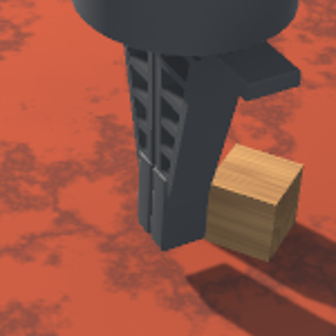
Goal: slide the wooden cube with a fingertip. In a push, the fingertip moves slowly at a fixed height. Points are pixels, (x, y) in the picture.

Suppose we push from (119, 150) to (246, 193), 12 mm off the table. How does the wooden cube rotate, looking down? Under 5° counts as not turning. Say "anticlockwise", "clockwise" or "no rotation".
clockwise
